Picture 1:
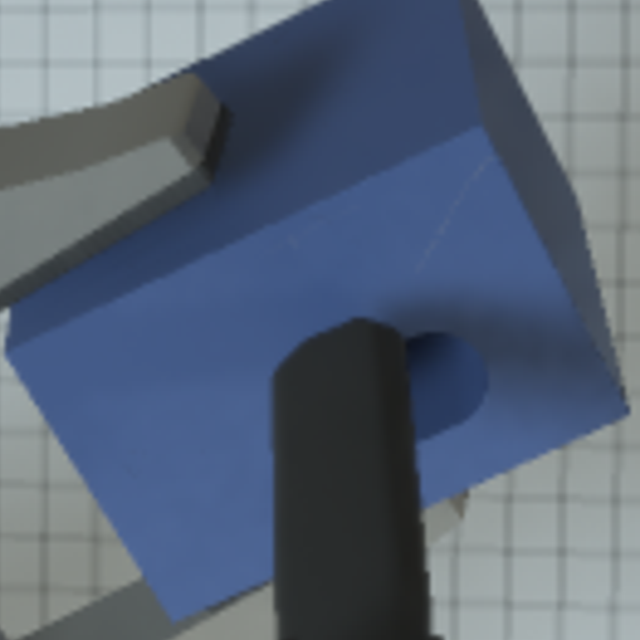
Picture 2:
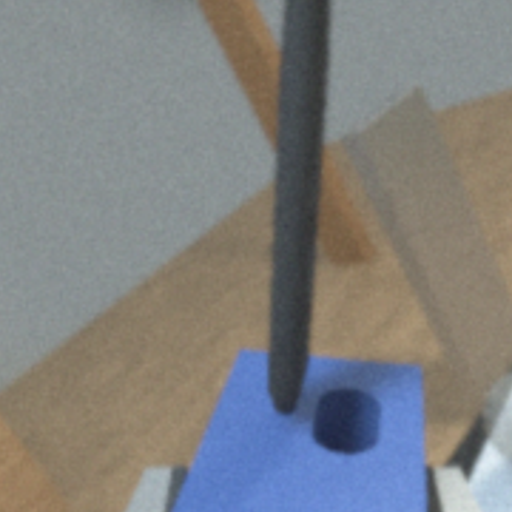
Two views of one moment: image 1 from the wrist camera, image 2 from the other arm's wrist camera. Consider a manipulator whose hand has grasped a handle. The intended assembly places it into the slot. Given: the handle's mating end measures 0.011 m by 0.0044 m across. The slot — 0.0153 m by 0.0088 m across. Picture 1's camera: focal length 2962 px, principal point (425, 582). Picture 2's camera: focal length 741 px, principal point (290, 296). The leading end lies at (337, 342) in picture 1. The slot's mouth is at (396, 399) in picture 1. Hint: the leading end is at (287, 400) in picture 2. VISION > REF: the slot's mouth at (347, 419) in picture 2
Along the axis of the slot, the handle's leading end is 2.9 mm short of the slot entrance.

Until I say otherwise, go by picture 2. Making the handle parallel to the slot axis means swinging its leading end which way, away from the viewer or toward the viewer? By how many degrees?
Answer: 1° toward
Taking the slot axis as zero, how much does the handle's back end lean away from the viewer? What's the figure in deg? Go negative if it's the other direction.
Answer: -1
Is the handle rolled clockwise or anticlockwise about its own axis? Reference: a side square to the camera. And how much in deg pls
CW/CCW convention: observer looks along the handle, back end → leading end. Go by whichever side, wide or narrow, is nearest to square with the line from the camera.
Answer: 8° clockwise
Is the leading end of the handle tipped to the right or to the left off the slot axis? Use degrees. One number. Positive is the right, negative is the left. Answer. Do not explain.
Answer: -1
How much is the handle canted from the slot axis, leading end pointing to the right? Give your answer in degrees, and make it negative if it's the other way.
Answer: -1
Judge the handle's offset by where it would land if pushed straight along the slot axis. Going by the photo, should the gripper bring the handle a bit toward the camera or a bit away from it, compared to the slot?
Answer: A bit away from the camera, 1 mm.
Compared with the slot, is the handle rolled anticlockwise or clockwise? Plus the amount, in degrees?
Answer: 1° clockwise
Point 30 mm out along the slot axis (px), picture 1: (415, 588)
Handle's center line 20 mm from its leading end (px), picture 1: (344, 470)
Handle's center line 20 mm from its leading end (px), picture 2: (294, 260)
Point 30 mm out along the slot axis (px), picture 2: (361, 203)
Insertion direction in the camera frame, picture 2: [-0.02, 0.91, 0.42]
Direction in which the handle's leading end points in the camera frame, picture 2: [-0.05, 0.90, 0.44]
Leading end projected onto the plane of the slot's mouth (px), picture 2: (286, 419)
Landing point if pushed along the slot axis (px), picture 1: (336, 326)
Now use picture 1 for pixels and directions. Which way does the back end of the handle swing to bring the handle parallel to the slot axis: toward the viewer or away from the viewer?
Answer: Toward
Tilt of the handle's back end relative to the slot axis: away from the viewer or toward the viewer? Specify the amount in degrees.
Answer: 2° away
